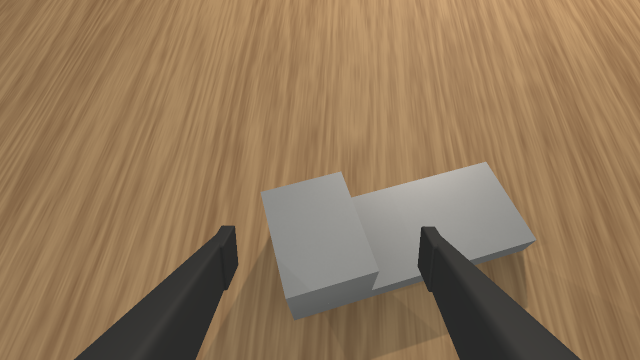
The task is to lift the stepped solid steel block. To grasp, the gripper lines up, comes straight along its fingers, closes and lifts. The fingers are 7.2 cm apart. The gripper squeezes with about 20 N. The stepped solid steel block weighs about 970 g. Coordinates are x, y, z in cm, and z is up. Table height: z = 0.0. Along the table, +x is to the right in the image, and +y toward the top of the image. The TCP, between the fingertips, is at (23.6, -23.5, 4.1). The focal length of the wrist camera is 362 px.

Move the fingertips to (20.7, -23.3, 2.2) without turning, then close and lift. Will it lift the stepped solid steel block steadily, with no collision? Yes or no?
No

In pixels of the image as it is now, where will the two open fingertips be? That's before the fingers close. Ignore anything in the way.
(183, 257) and (344, 259)

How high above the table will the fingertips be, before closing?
2.2 cm
